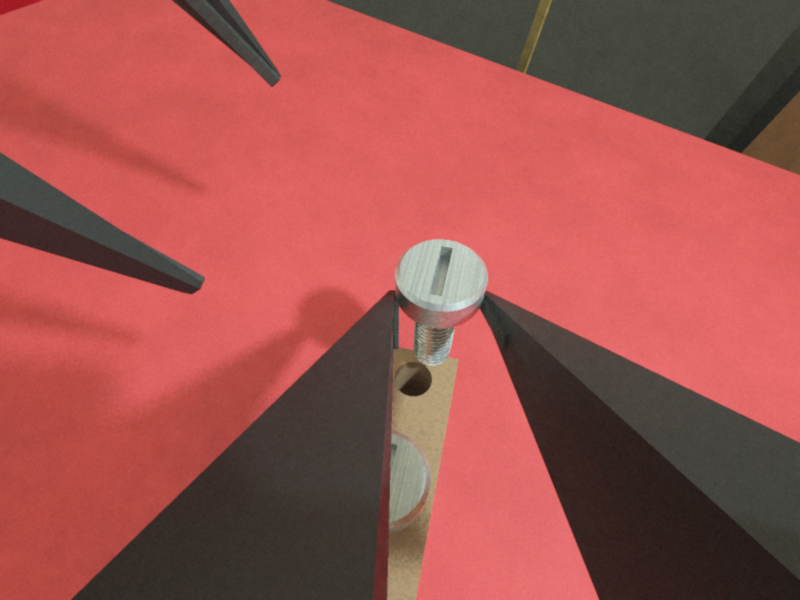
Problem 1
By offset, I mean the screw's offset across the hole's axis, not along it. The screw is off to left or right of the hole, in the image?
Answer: Right
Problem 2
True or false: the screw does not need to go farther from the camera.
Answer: True
